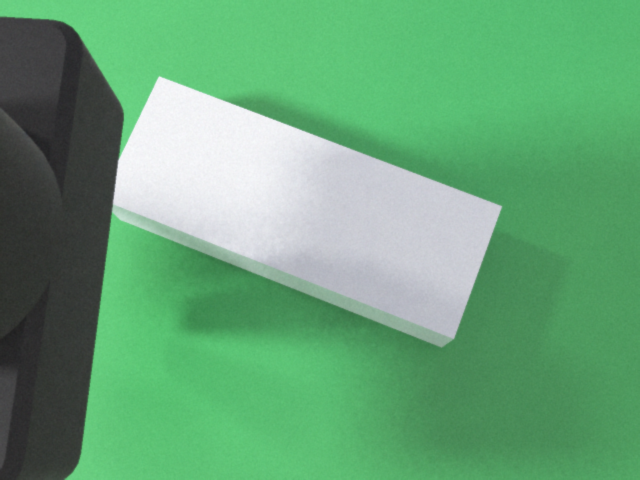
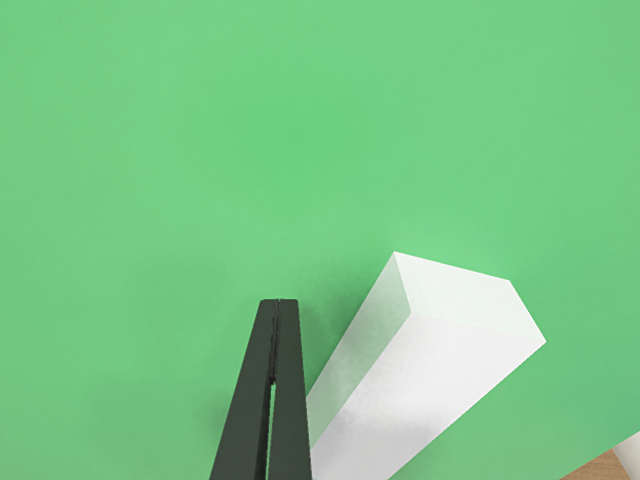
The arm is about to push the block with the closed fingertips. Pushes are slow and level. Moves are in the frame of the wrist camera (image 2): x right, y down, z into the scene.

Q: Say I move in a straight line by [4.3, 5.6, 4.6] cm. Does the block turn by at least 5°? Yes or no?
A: Yes
